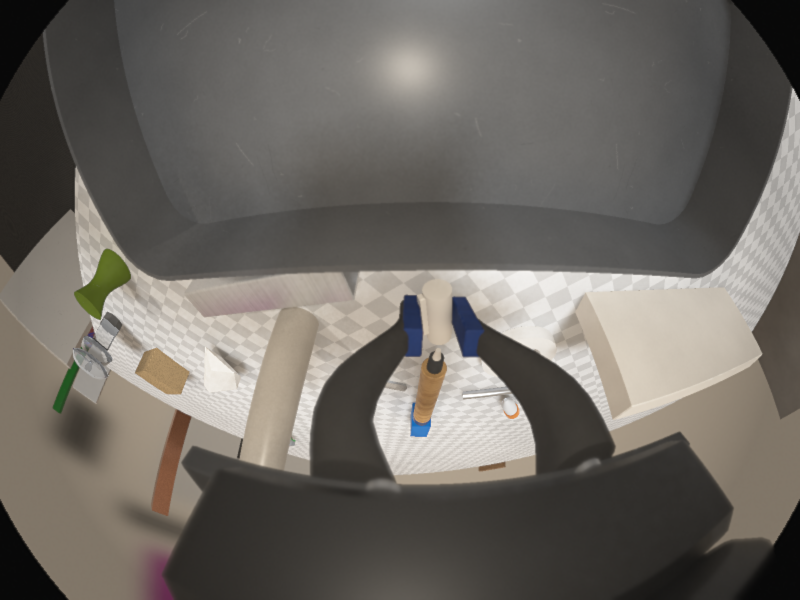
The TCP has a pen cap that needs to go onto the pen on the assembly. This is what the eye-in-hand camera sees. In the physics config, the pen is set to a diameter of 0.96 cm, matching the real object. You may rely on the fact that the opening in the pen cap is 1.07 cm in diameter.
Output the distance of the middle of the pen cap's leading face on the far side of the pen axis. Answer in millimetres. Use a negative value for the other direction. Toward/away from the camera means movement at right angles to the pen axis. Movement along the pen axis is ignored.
0.8

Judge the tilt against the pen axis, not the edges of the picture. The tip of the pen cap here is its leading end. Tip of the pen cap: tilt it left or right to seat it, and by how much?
Left by 8°

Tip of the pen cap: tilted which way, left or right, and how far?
8° to the right
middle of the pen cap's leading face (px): (439, 335)
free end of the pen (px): (438, 350)
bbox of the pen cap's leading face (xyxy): [427, 325, 451, 345]
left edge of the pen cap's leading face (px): (427, 333)
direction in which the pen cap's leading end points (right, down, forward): [0.13, 0.67, 0.73]

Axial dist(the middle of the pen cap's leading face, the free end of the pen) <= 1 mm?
no
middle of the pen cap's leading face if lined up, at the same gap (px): (441, 336)
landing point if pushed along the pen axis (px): (436, 348)
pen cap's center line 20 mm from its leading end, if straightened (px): (444, 309)
